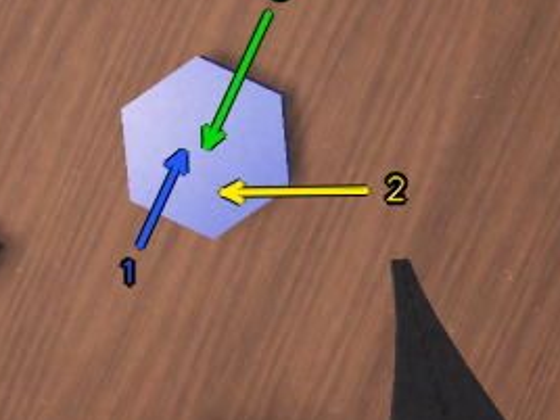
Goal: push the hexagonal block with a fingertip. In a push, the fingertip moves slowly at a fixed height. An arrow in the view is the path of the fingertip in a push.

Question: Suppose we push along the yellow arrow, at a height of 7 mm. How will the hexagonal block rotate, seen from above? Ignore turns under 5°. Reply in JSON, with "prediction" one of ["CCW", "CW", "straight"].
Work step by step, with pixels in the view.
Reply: The push goes from [365, 190] to [224, 192].
In the view, it goes mostly left.
The center of mass is at [208, 145].
The push's line passes below the center of mass.
Pushing left, below the center of mass, turns it clockwise.
Answer: {"prediction": "CW"}
